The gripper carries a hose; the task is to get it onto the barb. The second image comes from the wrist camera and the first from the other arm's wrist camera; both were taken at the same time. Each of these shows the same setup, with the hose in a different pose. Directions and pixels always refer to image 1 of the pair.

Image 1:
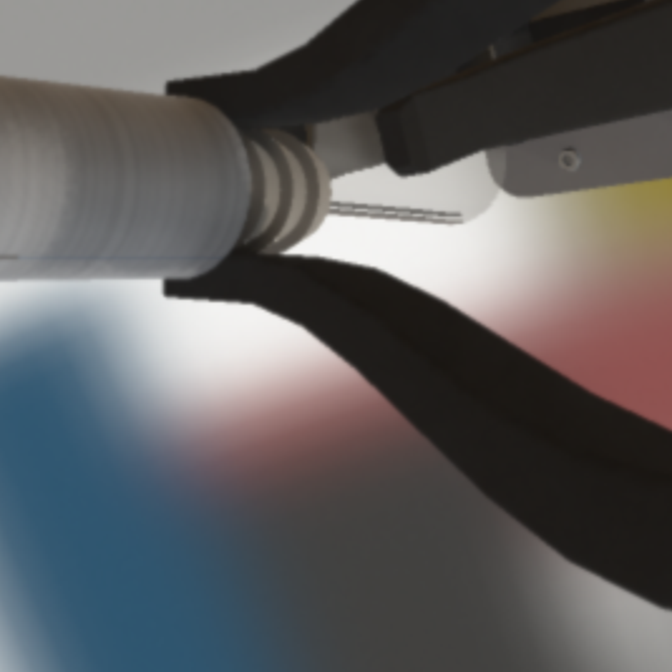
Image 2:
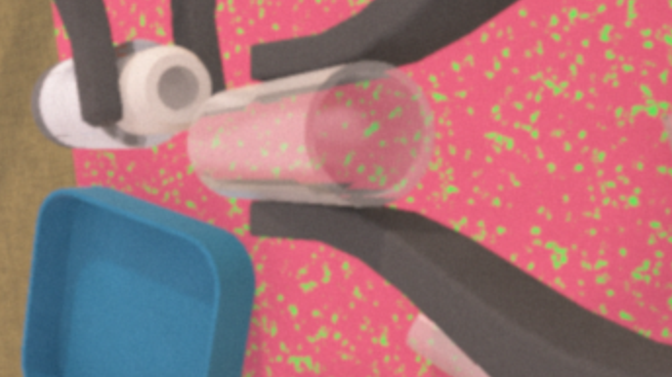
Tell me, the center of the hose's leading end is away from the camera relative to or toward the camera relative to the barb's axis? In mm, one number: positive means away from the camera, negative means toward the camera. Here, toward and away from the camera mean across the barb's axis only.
+11.8
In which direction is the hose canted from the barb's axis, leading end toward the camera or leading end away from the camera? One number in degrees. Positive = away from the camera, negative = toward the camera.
+2
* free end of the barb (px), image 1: (291, 193)

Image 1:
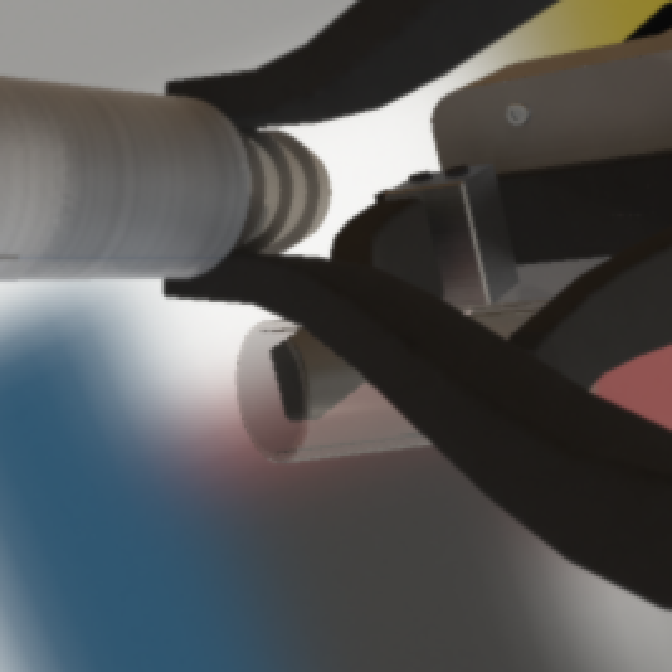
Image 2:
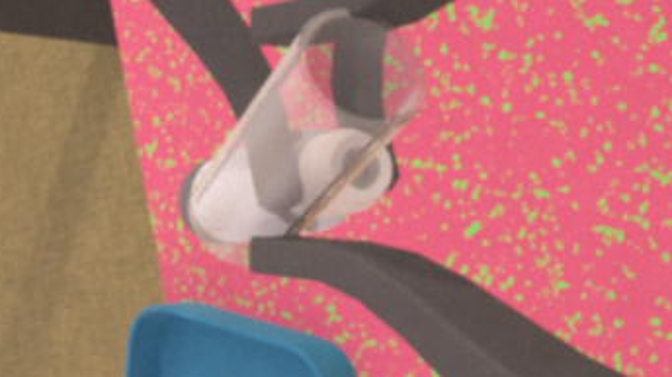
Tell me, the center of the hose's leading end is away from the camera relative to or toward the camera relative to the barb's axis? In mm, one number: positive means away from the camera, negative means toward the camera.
+8.0
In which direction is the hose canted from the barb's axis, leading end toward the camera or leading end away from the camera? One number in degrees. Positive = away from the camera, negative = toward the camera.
+21
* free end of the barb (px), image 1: (291, 193)

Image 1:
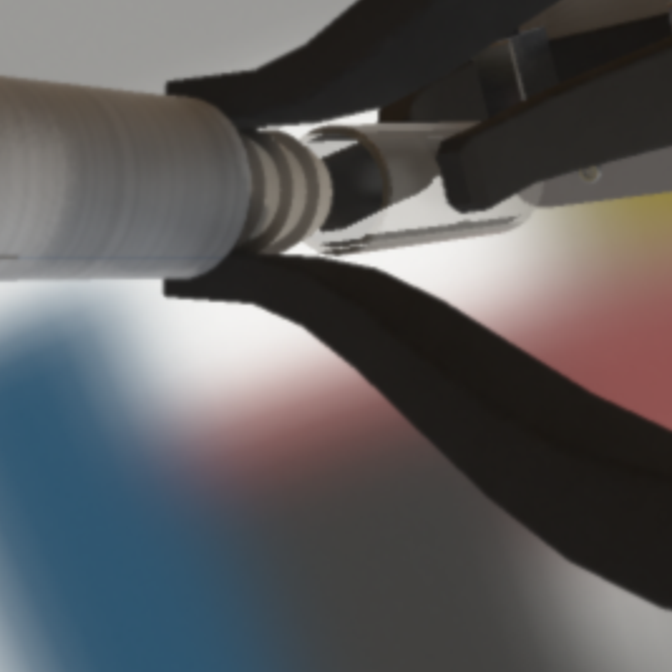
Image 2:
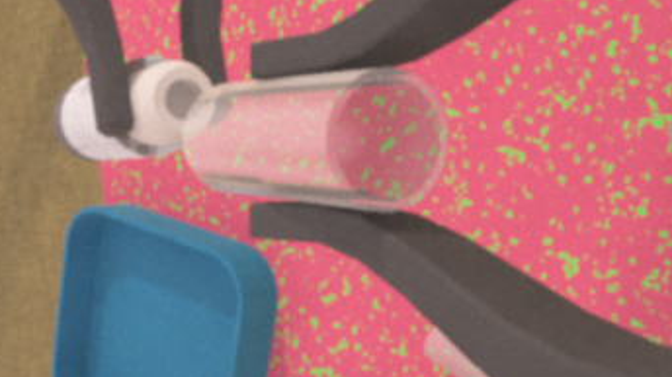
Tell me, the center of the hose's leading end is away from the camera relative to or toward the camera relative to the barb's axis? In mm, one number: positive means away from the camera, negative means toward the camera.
+8.5
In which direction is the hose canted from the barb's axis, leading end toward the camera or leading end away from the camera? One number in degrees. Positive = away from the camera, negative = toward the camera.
-3
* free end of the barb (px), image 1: (291, 193)
